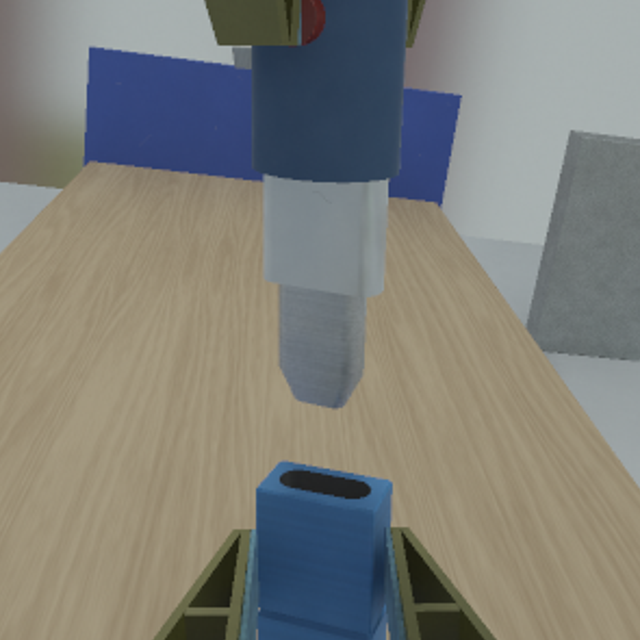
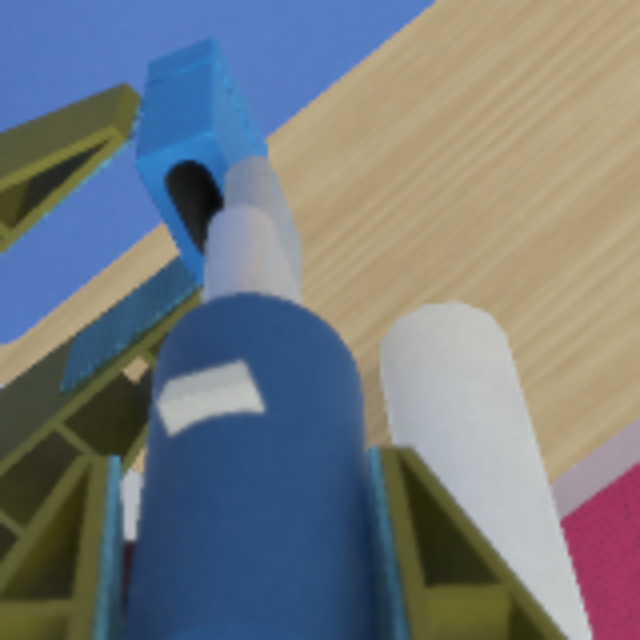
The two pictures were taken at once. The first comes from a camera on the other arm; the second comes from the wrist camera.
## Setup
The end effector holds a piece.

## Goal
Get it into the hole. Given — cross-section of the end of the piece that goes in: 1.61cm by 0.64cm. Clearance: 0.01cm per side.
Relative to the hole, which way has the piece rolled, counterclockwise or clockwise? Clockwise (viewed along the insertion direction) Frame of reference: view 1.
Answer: Clockwise
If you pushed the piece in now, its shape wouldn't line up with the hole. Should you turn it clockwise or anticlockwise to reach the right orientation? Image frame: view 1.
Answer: Turn it anticlockwise.
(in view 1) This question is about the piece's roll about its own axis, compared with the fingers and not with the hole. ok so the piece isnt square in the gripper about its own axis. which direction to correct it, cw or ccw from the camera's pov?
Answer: cw
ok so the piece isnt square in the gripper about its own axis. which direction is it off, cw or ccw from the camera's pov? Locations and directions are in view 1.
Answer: ccw
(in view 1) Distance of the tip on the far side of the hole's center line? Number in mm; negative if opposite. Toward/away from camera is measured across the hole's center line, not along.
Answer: +12.1
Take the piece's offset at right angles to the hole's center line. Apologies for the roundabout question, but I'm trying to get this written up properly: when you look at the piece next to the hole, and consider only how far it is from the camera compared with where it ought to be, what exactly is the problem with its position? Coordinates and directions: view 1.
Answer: It's too far from the camera
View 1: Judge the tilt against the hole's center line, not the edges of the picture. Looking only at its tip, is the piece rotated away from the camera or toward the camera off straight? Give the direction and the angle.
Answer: Away from the camera, 2°
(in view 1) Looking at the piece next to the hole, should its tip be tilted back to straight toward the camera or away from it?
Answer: Its tip should be tilted back toward the camera.
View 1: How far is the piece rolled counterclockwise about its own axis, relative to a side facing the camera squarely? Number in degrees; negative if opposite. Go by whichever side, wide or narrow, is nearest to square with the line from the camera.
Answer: -24
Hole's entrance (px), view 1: [324, 484]
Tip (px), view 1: [319, 400]
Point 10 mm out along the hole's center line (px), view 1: [325, 430]
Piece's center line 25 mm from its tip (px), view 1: [322, 268]
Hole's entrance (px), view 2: [203, 211]
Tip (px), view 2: [264, 187]
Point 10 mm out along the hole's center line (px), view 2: [202, 248]
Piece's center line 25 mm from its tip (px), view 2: [261, 297]
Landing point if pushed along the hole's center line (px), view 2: [263, 151]
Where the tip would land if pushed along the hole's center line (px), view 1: [319, 451]
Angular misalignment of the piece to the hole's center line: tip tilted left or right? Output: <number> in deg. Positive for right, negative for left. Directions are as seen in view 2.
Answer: +1
